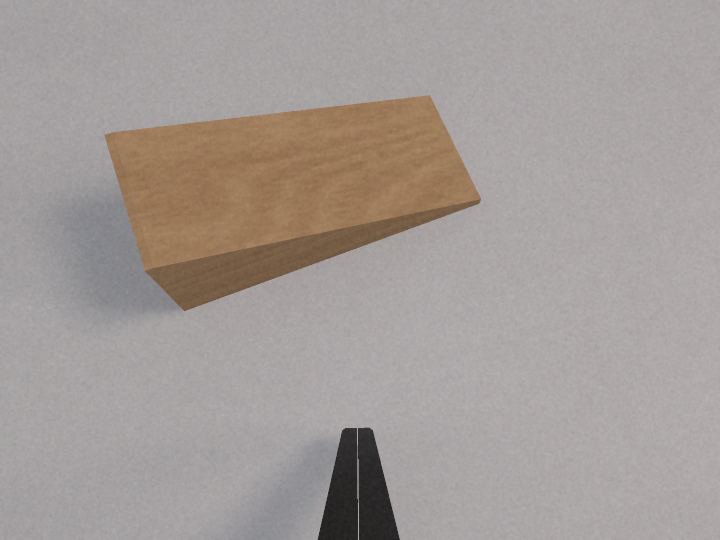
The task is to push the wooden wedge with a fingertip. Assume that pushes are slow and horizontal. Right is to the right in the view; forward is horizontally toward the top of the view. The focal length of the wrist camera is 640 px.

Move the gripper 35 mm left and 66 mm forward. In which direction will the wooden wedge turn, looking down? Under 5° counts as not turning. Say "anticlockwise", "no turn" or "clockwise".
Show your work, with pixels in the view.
The push goes from (357, 434) to (227, 180).
In the view, it goes mostly up.
The center of mass is at (267, 196). Projected to the push's height, it's at (269, 201).
The push's line passes left of the center of mass.
Pushing up, left of the center of mass, turns it clockwise.
Answer: clockwise
